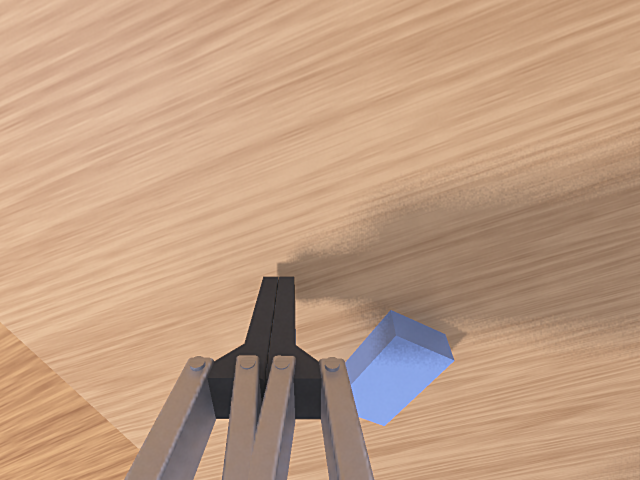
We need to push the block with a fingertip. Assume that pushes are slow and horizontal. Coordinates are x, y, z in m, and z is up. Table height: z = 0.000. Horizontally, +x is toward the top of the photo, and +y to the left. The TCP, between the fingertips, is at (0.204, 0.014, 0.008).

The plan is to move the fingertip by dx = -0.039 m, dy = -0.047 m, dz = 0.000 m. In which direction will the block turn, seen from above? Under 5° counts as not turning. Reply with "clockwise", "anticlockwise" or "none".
clockwise

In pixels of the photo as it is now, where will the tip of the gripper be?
(385, 361)

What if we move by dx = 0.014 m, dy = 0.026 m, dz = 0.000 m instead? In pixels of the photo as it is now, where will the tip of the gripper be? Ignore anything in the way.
(210, 268)

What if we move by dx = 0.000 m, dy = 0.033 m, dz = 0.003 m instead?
(197, 300)

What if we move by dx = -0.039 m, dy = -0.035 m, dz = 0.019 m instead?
(363, 396)

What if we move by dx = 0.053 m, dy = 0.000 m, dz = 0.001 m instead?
(271, 178)
